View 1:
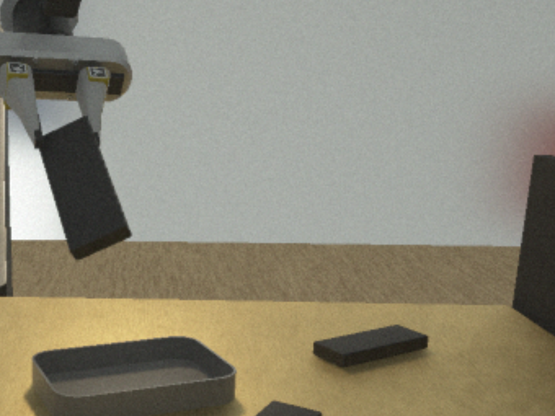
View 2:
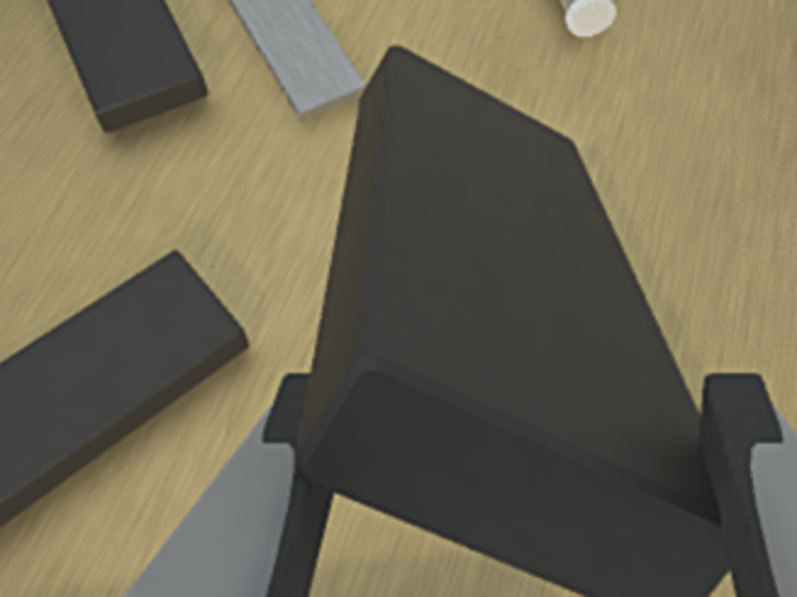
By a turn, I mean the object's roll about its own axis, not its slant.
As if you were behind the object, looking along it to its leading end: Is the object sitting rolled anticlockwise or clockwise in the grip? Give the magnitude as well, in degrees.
clockwise, 31.0°
